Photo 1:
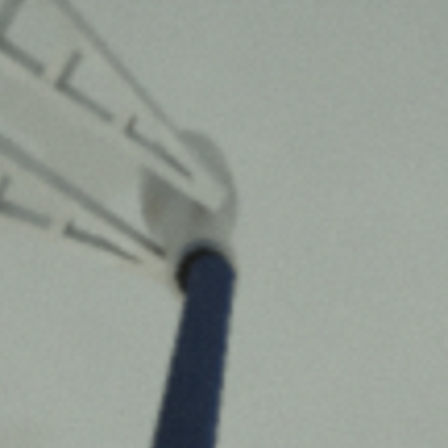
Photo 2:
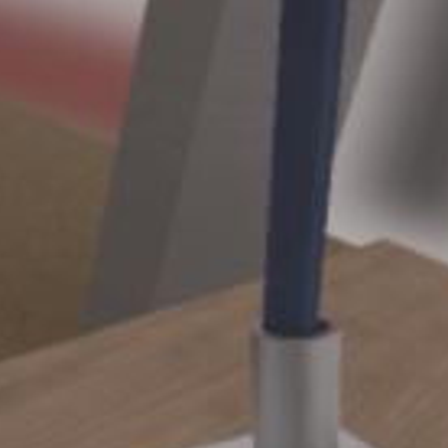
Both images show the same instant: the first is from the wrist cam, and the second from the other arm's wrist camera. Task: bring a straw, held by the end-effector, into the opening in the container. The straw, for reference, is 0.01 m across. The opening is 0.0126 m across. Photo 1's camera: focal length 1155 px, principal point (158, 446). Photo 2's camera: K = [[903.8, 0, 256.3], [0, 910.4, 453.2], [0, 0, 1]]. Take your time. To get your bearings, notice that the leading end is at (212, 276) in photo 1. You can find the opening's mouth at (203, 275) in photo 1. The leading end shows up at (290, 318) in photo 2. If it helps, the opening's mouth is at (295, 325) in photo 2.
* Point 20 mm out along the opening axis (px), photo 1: (209, 306)
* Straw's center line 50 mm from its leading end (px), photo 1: (197, 366)
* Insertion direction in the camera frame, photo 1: [-0.03, -0.45, 0.89]
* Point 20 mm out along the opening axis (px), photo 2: (296, 210)
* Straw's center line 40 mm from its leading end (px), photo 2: (308, 78)
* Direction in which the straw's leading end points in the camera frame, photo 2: [-0.05, 0.85, 0.53]
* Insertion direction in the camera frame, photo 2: [0.02, 0.90, 0.44]
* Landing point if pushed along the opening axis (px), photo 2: (290, 323)
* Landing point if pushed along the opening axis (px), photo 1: (212, 275)

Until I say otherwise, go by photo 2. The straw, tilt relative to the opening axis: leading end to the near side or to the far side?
Far side

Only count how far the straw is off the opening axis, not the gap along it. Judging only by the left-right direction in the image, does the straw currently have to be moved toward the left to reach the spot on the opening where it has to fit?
No

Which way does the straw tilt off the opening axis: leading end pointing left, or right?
Left

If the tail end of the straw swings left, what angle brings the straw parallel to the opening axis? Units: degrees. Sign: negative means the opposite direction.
4

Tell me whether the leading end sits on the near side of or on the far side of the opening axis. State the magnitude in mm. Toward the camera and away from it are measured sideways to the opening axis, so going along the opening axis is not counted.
Far side, 1.6 mm
